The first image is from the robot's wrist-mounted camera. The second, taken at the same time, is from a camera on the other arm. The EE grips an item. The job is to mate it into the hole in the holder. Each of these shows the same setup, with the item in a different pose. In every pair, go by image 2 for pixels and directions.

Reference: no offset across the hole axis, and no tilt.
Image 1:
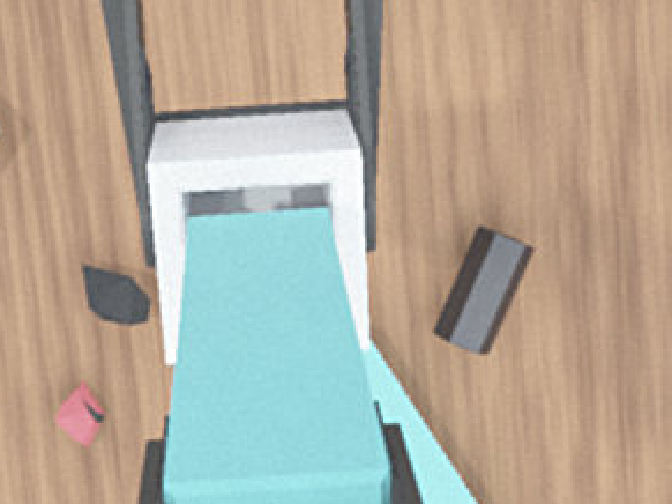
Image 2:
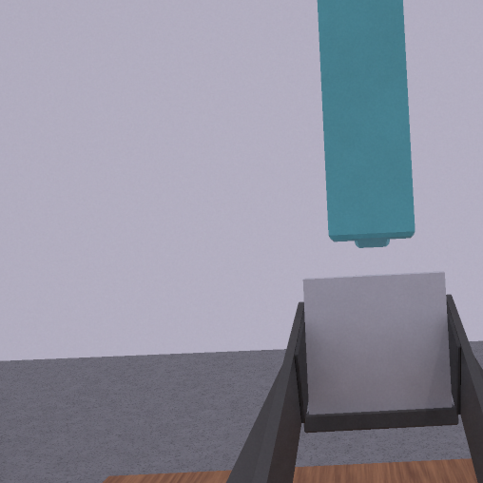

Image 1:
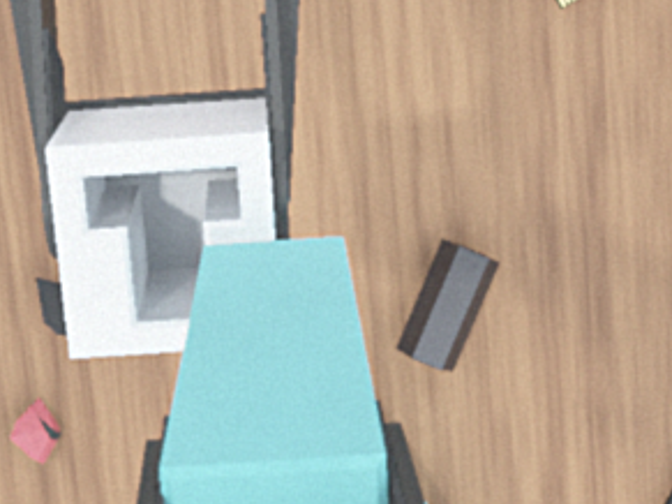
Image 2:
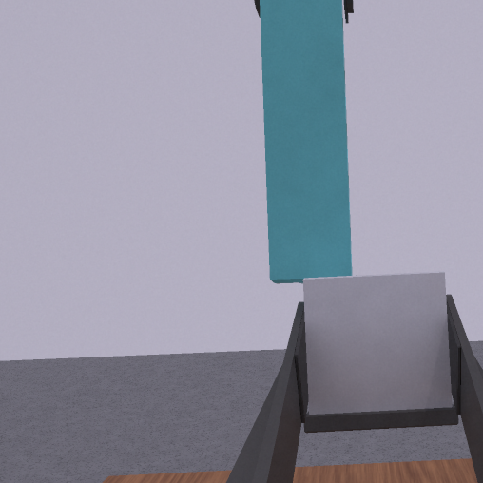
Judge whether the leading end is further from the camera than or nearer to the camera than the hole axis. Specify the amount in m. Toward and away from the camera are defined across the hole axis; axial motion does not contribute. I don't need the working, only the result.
further, 0.0137 m
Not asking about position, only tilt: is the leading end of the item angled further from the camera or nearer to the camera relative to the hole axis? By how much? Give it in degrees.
further, 2°
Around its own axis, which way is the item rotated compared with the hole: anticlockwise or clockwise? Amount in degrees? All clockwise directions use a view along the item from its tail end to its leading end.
0°
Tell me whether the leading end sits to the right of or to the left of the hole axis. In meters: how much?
left, 0.0199 m
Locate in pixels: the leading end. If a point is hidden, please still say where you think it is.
[314, 283]
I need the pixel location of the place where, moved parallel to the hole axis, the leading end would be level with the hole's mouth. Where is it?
[314, 285]
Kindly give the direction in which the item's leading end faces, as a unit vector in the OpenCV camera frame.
[0.04, 1.00, 0.00]
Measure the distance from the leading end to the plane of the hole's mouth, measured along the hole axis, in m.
0.0007 m
